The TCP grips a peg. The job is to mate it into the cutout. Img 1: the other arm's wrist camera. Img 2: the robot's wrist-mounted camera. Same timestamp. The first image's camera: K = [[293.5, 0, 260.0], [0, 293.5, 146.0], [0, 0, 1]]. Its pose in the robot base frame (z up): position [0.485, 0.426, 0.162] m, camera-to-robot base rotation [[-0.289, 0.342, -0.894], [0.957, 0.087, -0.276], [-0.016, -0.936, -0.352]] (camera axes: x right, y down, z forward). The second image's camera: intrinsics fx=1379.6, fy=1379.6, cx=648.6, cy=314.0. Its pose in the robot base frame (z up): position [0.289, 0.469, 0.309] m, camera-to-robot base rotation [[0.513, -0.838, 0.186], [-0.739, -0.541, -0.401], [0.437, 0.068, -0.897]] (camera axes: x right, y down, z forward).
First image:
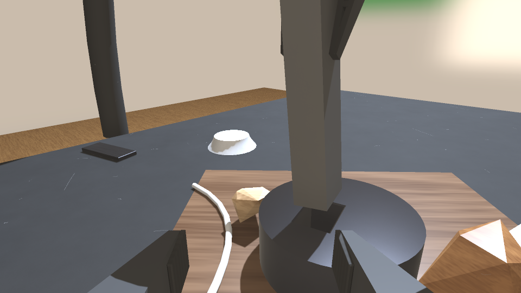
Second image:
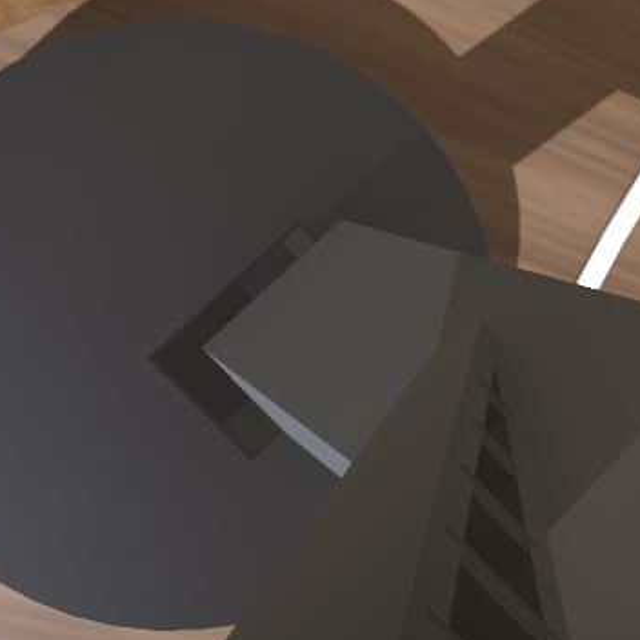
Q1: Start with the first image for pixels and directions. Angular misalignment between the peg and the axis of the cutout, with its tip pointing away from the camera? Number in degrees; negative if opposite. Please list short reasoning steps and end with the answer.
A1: If it were straight, the peg would be seen about 60° from end-on
It's seen about 62° from end-on
Its rear end leans 62 - 60 = 2° further from the camera, so its tip points nearer to the camera
So: -2

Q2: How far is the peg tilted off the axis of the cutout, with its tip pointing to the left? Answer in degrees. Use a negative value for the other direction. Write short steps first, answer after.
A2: Tip at [318, 196]
50 mm back along its center line: [316, 126]
If it were straight, that would be at [322, 127]
The difference has a component of 7.1 px to the left
At about 1.59 px/mm, that's 7.1 / 1.59 = 4.5 mm
Its rear end leans asin(4.5 / 50) = 5° that way, so its tip points to the right
So: -5

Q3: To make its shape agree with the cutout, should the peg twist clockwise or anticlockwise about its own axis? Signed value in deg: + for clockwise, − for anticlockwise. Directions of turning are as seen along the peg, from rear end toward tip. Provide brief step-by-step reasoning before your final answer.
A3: Across its tip, its midline runs from [303, 193] to [334, 199]
Matched to the cutout, that would run from [303, 193] to [334, 199]
So it's rolled about 0°
So: 0

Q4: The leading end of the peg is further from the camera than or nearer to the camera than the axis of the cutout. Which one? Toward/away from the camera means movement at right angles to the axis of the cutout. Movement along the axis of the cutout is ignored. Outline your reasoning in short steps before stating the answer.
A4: Tip at [318, 196], cutout at [319, 213]
Gap along the axis ≈ 16.5 mm
Pushed straight in, it lands at [317, 216]
Its miss has a component of 3.8 px nearer to the camera
Scale that way ≈ 0.78 px/mm
Offset = 3.8 / 0.78 = 4.9 mm
So: nearer

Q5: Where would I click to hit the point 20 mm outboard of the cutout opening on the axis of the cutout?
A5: [321, 188]

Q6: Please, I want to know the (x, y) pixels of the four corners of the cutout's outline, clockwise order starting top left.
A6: [312, 197], [344, 205], [329, 232], [293, 221]

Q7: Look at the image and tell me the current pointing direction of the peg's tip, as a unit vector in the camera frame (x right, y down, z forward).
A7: [0.10, 0.95, 0.30]

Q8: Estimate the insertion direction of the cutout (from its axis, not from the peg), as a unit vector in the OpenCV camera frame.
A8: [0.02, 0.94, 0.35]

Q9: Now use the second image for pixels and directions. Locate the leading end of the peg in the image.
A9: [314, 327]

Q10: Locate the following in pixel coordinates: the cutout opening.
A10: [276, 339]

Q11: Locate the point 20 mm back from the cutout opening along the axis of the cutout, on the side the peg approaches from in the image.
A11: [298, 348]

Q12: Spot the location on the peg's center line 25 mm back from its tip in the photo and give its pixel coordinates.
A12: [356, 349]

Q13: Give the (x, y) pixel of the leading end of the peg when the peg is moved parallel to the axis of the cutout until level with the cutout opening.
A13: [295, 321]

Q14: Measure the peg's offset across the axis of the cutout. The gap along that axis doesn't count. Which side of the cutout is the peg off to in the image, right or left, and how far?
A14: Right, 3.7 mm

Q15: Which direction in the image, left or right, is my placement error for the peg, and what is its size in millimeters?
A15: Right, 3.7 mm
